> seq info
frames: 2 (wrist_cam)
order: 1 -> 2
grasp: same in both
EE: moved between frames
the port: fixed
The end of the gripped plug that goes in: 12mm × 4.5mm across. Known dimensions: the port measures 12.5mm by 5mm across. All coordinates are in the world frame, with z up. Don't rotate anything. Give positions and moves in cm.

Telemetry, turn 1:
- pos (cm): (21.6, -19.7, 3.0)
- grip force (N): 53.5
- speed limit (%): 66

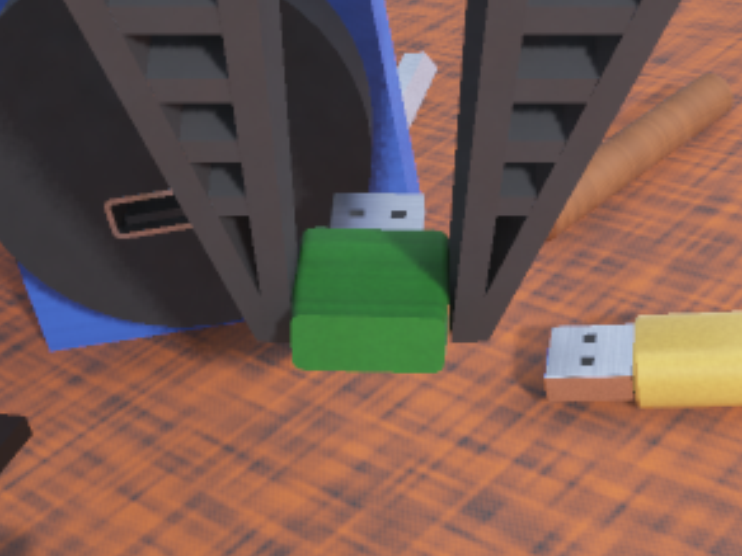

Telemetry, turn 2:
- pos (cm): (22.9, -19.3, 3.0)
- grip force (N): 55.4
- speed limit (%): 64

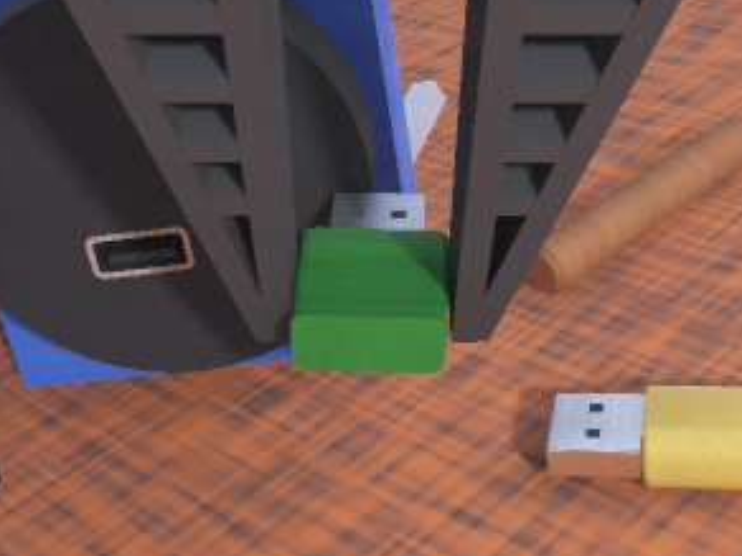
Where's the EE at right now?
(22.9, -19.3, 3.0)

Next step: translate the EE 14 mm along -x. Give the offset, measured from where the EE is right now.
(-1.4, 0.0, 0.0)
